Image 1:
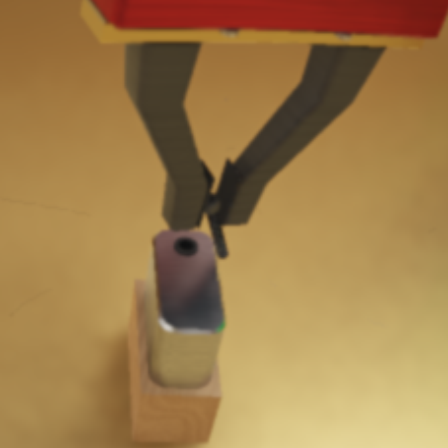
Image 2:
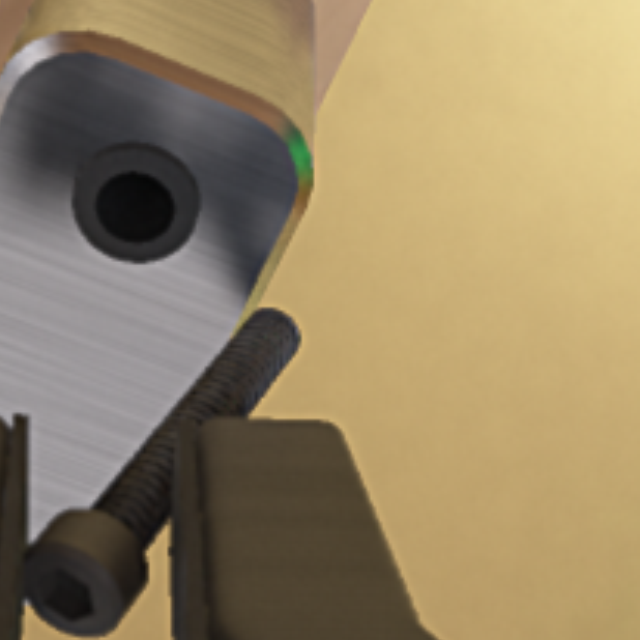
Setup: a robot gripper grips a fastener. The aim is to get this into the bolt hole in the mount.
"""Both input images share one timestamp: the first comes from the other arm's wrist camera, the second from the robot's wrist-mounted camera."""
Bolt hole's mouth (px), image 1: (186, 245)
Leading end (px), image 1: (223, 254)
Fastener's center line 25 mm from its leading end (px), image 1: (210, 206)
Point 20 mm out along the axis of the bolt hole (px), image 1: (194, 199)
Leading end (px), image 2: (274, 332)
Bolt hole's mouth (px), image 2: (135, 208)
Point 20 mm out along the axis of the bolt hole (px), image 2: (96, 381)
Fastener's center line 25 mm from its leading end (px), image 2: (96, 557)
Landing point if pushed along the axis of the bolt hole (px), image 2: (274, 326)
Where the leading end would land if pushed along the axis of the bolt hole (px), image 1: (222, 256)
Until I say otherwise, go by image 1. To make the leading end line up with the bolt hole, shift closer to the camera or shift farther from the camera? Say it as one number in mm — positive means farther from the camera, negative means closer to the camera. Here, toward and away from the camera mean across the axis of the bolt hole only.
1.5
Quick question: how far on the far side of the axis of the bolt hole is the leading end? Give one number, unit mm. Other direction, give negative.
-1.5
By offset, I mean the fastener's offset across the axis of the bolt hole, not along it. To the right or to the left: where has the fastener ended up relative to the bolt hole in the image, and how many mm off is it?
To the right, 12.2 mm
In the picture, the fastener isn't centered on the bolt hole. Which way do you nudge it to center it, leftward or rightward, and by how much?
Leftward, 12.2 mm
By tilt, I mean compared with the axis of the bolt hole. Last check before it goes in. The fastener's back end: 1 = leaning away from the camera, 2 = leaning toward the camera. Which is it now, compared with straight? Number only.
2
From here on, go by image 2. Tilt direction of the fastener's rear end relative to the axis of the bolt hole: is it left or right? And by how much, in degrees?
Left, 21 degrees
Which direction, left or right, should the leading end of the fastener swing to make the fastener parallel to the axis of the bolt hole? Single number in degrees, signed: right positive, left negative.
-21
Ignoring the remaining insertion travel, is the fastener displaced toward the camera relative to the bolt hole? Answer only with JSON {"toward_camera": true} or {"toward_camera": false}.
{"toward_camera": false}
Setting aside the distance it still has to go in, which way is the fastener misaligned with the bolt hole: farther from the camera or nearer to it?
Farther
